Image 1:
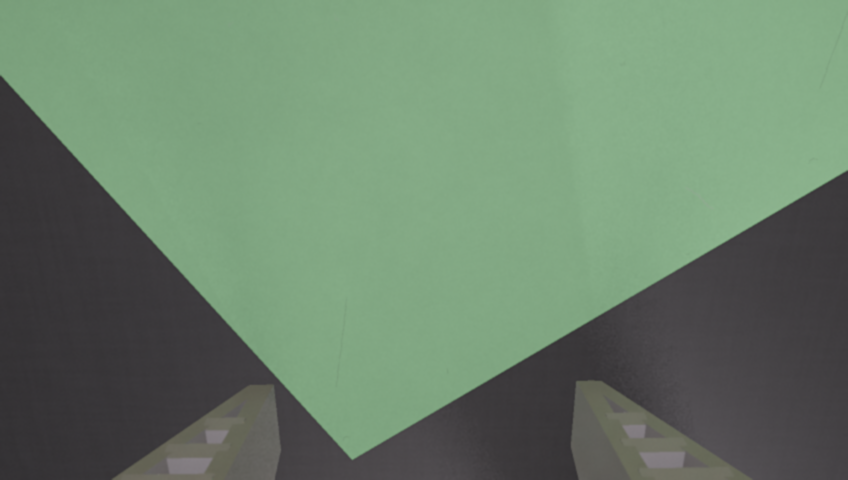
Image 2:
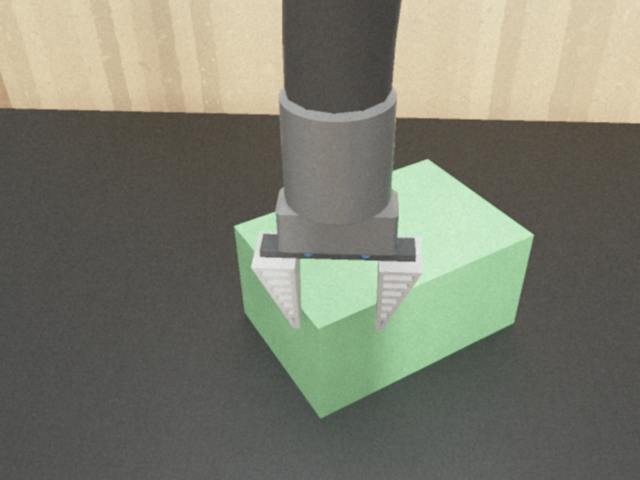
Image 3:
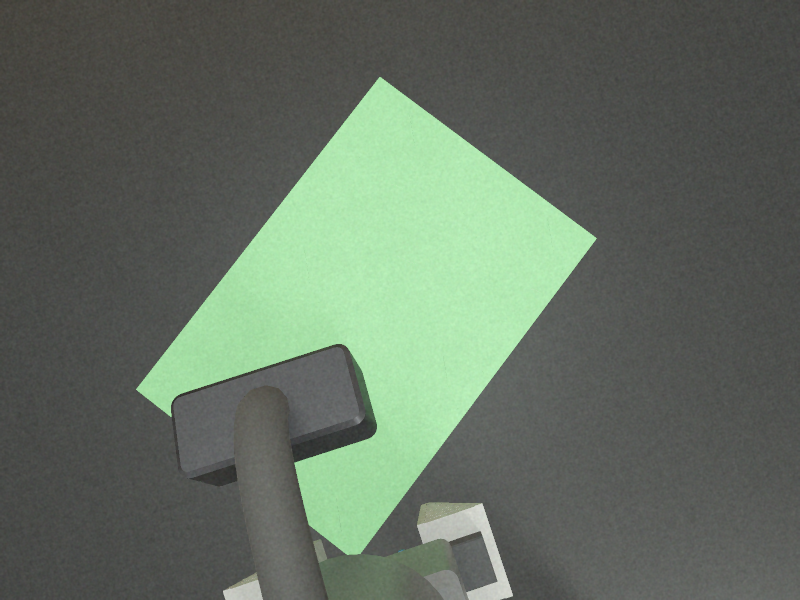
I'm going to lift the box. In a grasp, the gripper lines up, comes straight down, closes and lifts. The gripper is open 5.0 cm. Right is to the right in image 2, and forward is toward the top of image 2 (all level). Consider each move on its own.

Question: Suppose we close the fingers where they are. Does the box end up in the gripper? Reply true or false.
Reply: false

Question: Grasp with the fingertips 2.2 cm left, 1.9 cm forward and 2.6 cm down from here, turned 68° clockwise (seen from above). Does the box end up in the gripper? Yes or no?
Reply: No

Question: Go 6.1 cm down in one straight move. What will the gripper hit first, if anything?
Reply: The box

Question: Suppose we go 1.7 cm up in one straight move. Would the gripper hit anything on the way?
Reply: No.

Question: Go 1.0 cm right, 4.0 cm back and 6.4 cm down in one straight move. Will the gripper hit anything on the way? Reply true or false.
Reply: false
